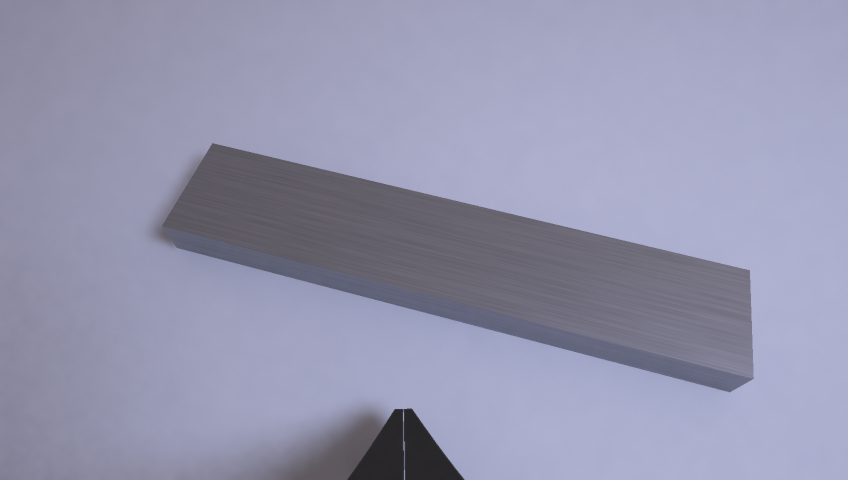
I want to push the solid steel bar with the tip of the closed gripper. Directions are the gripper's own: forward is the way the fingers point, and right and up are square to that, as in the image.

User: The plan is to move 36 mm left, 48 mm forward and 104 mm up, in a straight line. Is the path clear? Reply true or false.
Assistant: true

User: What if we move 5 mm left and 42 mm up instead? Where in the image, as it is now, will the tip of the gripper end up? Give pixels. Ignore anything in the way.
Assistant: (384, 296)
